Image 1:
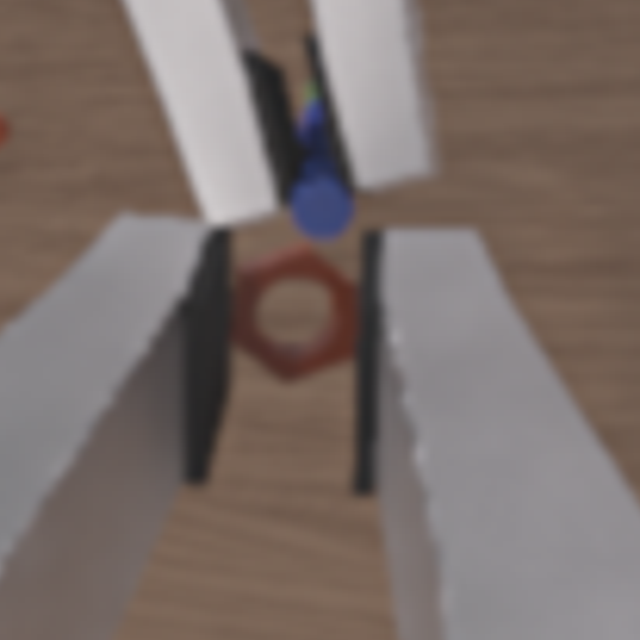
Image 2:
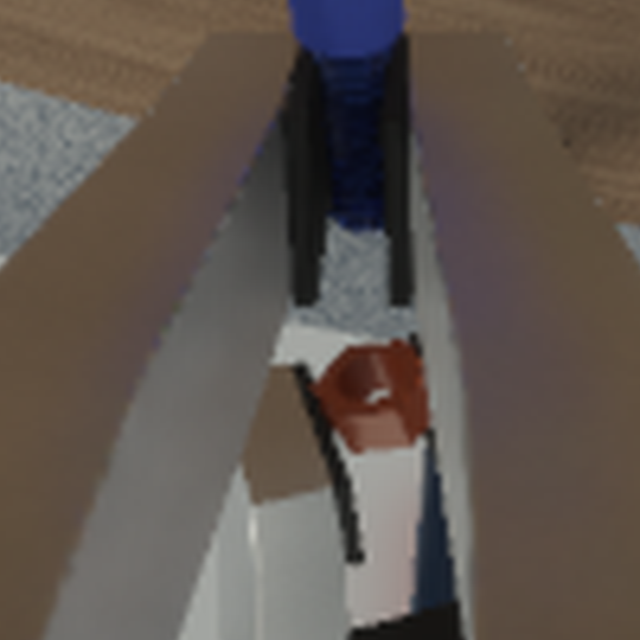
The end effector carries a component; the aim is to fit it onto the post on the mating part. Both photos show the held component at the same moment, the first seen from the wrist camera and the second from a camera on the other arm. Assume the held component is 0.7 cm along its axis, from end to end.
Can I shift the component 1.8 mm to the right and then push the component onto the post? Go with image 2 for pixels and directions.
Not yet. Tilt the component's tail end 11° to the left and 11° away from the viewer, pivoting on its leading end. Then make that move, and push it straight on.
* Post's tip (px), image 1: (322, 212)
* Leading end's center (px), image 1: (291, 306)
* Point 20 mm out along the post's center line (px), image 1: (313, 269)
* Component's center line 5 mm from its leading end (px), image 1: (295, 314)
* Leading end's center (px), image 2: (369, 376)
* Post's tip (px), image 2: (367, 209)
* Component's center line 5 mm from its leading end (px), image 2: (381, 404)
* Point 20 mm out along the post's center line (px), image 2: (379, 322)
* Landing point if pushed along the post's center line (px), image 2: (350, 212)
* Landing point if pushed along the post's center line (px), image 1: (308, 213)
